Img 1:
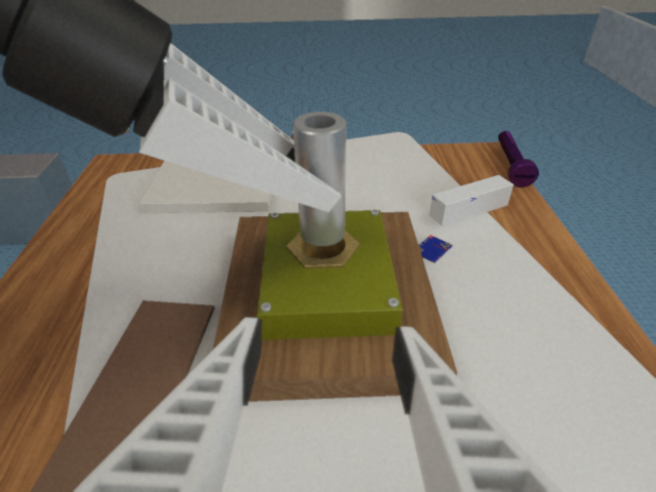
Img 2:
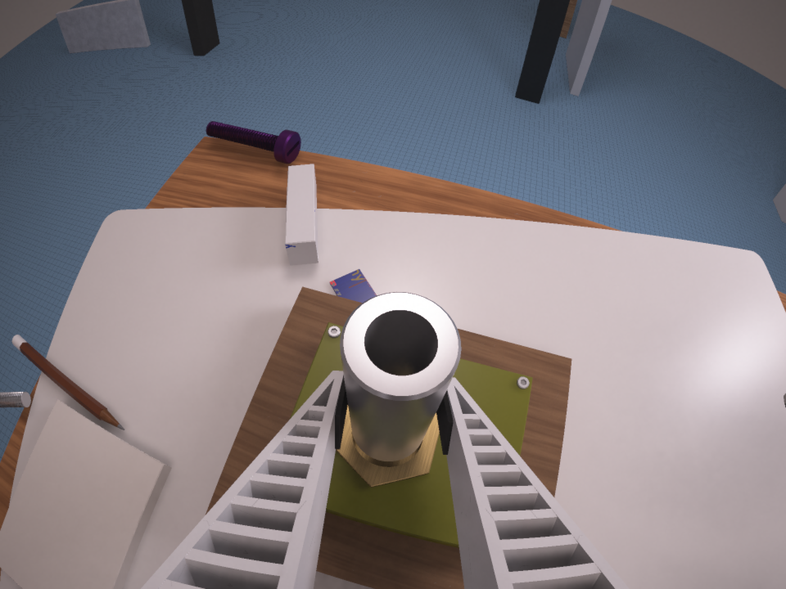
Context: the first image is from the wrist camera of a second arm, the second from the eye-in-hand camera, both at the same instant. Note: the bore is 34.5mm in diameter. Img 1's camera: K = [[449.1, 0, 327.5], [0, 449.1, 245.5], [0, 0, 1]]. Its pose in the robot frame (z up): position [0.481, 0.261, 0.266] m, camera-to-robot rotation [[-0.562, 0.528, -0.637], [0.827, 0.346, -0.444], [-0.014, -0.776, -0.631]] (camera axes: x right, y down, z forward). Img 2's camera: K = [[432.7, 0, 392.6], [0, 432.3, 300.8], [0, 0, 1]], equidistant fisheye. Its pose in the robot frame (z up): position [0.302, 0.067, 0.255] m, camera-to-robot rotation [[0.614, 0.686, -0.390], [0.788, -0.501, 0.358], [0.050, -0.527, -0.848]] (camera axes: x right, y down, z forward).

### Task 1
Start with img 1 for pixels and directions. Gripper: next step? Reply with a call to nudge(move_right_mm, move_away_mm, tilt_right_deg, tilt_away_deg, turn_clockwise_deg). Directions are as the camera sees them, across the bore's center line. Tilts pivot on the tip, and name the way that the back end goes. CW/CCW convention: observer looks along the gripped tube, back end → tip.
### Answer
nudge(0.1, -0.1, 0, 0, 0)
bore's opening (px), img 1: (323, 244)
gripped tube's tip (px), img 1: (322, 231)
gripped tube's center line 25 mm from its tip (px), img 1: (321, 203)
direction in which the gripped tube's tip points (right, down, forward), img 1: [0.01, 0.78, 0.63]
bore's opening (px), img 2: (387, 432)
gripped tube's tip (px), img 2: (388, 425)
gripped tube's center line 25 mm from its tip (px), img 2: (391, 409)
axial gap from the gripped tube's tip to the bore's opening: 11.7 mm
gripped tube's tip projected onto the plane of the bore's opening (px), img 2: (387, 432)
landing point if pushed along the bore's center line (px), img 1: (322, 244)
